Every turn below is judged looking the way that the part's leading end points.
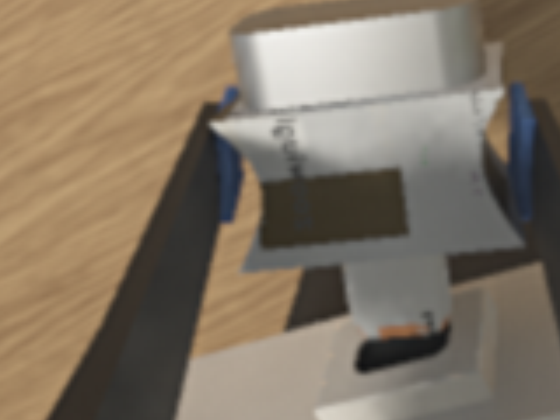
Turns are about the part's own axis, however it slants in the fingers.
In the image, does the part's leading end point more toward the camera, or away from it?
Away
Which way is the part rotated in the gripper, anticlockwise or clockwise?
Clockwise
